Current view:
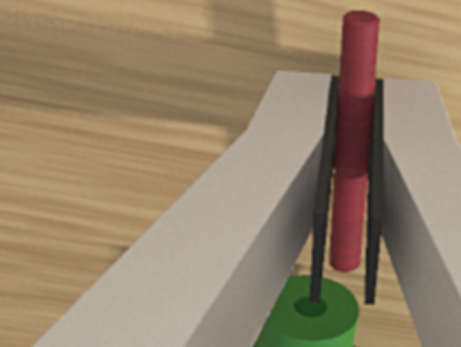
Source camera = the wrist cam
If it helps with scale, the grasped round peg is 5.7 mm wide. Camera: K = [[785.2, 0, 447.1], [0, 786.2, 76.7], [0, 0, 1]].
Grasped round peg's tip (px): (344, 263)
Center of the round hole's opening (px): (310, 306)
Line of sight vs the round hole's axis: 51°
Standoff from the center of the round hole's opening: 7.8 mm
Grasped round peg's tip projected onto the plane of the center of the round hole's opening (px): (338, 298)
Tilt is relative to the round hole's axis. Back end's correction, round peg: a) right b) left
a
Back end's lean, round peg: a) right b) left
b
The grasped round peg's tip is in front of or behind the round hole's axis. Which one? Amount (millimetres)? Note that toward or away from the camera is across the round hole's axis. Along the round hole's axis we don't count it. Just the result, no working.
Behind, 3.1 mm
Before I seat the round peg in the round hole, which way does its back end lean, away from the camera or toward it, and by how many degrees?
Toward the camera, by 4 degrees.
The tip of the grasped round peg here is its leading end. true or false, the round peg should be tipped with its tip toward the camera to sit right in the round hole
true
